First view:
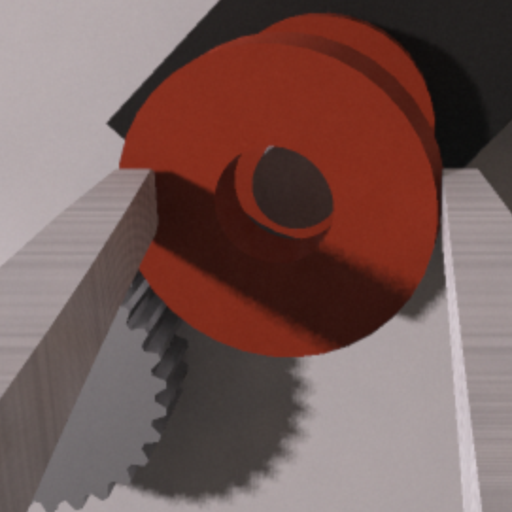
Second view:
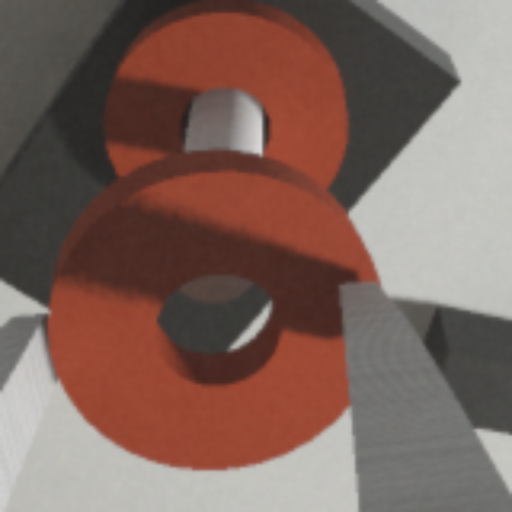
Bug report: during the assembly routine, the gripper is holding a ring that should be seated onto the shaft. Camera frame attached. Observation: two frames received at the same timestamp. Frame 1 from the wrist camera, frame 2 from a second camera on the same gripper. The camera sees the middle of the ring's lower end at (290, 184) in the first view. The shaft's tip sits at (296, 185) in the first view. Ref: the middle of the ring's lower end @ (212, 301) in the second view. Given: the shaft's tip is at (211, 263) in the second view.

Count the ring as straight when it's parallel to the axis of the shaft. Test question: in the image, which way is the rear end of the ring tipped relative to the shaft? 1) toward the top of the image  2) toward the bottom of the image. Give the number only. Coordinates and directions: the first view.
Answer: 2
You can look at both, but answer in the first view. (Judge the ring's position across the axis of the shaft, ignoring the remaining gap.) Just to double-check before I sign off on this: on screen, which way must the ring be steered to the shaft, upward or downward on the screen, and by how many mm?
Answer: Downward, 1.8 mm
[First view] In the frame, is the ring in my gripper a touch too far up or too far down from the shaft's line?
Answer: up
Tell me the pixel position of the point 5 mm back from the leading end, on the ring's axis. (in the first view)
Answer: (281, 195)
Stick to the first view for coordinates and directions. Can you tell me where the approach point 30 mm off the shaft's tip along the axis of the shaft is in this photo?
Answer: (271, 244)
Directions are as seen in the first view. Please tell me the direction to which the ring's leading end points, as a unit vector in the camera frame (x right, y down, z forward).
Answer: [0.15, -0.20, 0.97]
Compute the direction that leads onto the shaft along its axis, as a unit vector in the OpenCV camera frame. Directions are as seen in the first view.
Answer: [0.00, -0.12, 0.99]
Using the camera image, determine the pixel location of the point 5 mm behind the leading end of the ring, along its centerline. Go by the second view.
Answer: (215, 318)
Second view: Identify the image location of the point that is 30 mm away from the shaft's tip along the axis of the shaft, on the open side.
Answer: (198, 397)
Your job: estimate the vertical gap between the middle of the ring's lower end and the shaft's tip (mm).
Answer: 6.9
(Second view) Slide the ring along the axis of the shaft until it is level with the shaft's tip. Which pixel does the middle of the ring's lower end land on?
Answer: (214, 273)
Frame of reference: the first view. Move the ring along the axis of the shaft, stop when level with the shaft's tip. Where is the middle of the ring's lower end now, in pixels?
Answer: (295, 173)
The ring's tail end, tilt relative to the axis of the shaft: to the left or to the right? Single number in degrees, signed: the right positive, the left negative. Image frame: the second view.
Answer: +7.3
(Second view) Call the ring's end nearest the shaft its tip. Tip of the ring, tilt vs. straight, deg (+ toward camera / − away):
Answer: -7.1°
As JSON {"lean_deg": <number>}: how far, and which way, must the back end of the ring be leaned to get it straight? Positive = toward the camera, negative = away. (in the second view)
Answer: {"lean_deg": -7.1}
